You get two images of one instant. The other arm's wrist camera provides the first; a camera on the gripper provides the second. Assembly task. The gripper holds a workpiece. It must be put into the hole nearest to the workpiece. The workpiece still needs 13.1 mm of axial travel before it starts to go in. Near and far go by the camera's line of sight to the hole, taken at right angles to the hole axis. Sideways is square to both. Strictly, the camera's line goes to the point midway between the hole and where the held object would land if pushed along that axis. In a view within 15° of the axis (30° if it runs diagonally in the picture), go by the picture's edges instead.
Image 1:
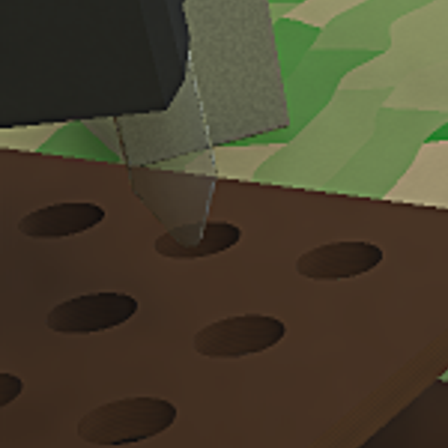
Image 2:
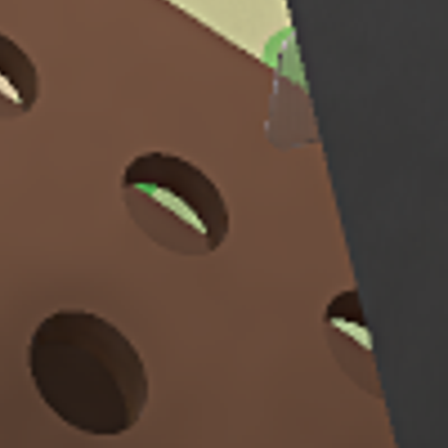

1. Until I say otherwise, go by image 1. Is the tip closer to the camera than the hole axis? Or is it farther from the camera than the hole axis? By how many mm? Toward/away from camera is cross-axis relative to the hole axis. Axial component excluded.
3.0 mm closer
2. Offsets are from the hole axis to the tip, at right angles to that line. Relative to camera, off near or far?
Near
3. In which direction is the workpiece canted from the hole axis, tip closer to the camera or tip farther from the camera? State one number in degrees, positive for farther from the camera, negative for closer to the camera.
7.8
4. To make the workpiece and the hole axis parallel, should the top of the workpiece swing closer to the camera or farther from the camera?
farther
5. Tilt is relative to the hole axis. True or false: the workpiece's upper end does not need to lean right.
false
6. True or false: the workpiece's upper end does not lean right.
true
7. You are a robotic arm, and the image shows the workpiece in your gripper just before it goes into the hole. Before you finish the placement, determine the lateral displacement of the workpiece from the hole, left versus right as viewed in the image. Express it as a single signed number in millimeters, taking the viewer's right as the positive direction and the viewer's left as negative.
-2.9 mm
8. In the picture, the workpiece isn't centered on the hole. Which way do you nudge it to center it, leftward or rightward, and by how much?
Rightward, 2.9 mm
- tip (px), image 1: [190, 241]
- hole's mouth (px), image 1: [238, 336]
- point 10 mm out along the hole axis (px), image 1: [222, 251]
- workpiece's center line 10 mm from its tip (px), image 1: [169, 158]
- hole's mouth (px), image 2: [175, 203]
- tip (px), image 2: [277, 138]
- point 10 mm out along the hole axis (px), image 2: [218, 129]
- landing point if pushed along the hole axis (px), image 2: [218, 236]
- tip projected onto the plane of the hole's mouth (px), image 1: [212, 353]
